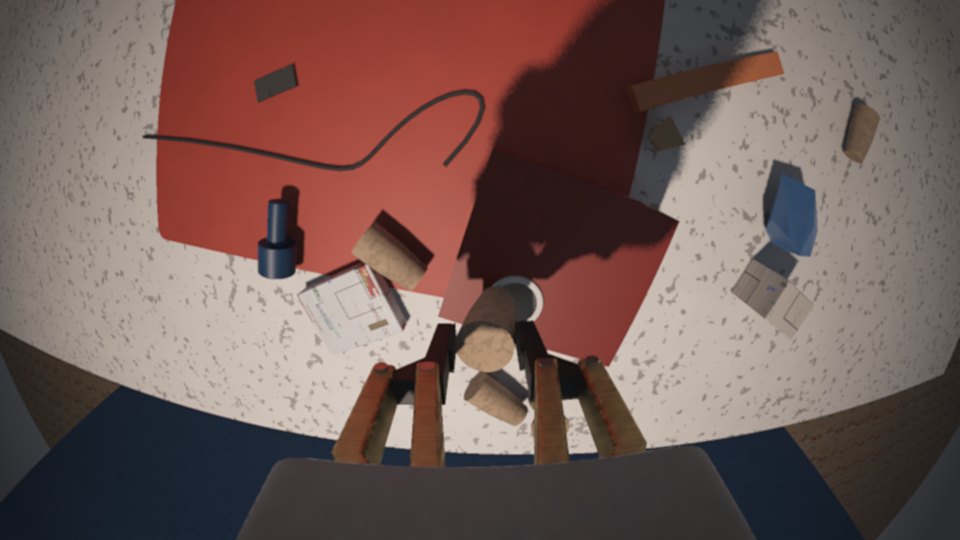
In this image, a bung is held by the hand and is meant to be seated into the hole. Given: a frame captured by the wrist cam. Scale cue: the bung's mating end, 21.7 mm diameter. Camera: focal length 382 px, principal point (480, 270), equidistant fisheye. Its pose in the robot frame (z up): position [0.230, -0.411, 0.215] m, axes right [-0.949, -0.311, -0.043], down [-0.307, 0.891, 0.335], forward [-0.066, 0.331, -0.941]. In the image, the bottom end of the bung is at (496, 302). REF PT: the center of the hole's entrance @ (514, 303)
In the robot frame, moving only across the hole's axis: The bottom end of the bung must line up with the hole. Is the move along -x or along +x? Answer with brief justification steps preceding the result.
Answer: Move right ≈ 8.7 mm, along [-0.93, -0.38, 0.00]
Move farther from the camera ≈ 2.9 mm, along [-0.38, 0.93, 0.00]
x: 8.7 × -0.93 + 2.9 × -0.38 = -9.2 mm
=> -x

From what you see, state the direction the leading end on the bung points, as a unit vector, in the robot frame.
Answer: [-0.10, -0.05, -0.99]

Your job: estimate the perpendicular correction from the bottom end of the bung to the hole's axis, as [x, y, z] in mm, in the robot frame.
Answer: [-9.1, -0.6, 0.0]

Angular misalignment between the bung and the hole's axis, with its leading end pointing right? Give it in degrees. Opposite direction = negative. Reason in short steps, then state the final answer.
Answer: Leading end at (496, 302)
30 mm back along its center line: (488, 333)
If it were straight, that would be at (496, 333)
The difference has a component of 8.4 px left
At about 2.47 px/mm, that's 8.4 / 2.47 = 3.4 mm
Its tail end leans asin(3.4 / 30) = 7° that way, so its leading end points right
=> +7

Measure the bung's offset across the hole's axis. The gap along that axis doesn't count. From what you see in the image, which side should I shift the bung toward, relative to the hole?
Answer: The right

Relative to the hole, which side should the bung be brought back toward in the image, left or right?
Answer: Right
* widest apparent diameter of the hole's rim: 45 px
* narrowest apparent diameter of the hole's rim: 41 px
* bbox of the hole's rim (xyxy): [492, 282, 537, 323]
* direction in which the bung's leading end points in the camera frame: [0.16, -0.34, 0.93]
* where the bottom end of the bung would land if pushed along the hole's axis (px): (496, 299)
